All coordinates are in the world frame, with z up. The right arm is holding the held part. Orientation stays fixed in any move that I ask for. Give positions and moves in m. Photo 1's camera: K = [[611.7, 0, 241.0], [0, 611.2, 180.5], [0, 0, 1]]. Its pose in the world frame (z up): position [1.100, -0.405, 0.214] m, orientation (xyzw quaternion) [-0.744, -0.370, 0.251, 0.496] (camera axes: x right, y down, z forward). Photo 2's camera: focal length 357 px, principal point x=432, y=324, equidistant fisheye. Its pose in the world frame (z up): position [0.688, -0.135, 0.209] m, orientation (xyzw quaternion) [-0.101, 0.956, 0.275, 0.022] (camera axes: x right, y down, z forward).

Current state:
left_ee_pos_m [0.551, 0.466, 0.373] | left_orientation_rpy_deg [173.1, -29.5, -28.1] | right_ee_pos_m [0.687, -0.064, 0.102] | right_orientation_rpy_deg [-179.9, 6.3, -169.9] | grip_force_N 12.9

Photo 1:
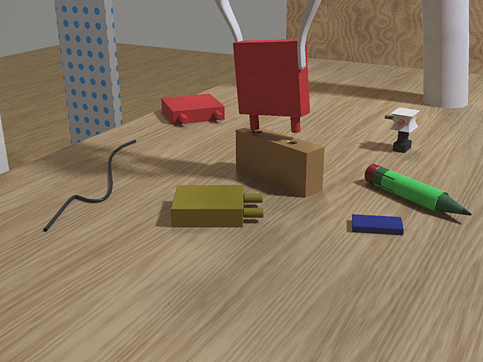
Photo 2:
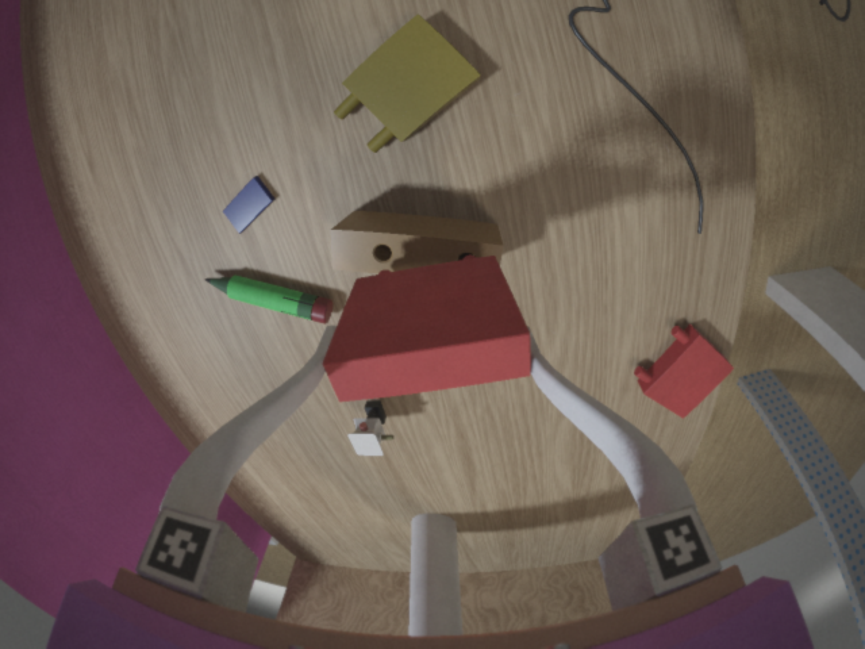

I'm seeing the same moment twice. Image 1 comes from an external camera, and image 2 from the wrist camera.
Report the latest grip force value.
12.9 N
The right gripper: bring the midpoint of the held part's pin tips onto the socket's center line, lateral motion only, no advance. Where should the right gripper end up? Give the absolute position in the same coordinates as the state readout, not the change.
[0.690, -0.068, 0.102]
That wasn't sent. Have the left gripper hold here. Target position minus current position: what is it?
[0.000, 0.000, 0.000]
